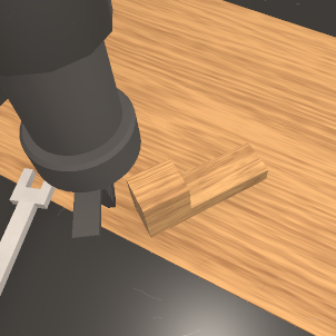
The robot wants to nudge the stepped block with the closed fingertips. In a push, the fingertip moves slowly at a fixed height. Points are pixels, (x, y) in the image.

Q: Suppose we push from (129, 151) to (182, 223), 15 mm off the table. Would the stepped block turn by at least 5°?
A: Yes.
